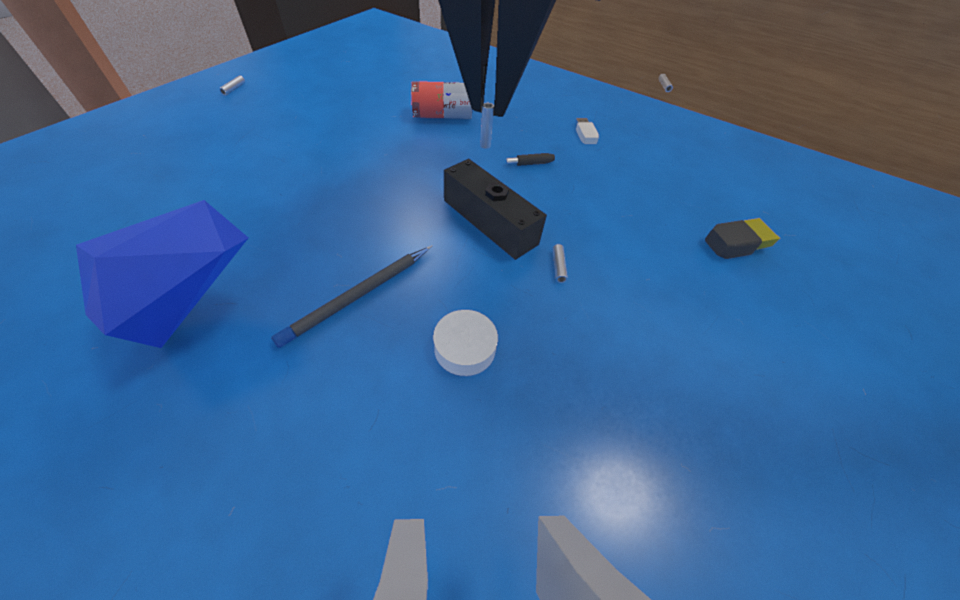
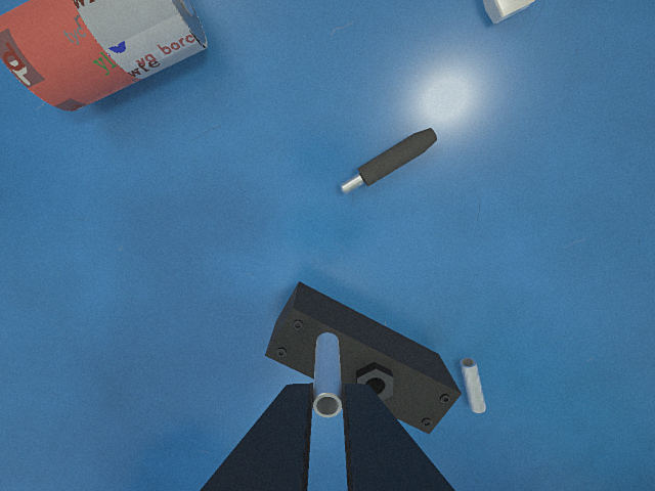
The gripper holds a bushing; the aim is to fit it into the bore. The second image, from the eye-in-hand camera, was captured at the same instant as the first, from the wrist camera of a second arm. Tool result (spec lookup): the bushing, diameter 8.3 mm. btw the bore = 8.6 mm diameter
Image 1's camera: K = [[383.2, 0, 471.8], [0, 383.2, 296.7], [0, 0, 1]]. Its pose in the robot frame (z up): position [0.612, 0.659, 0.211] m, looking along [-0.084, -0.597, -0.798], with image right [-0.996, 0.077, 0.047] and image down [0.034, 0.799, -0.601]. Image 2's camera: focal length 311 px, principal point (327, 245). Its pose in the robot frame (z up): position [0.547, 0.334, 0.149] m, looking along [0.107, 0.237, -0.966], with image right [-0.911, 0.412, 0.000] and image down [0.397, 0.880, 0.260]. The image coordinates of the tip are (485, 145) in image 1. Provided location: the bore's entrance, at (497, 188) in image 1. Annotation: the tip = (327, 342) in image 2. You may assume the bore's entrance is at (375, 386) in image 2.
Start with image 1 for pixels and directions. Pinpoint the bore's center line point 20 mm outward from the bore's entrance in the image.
(500, 165)
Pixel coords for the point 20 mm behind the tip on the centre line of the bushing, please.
(487, 120)
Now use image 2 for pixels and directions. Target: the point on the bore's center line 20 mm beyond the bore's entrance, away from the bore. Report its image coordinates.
(383, 424)
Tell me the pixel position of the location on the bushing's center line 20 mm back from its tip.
(327, 379)
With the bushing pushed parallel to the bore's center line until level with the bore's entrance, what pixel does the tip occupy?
(327, 324)
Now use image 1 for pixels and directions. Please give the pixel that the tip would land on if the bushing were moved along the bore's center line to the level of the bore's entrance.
(484, 160)
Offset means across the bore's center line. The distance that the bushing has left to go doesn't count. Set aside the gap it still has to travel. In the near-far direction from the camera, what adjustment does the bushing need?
Move it nearer the camera.
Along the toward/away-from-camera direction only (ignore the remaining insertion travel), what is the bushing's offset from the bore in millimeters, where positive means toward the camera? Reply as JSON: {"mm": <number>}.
{"mm": -34}
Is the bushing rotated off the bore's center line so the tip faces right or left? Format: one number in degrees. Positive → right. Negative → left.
0
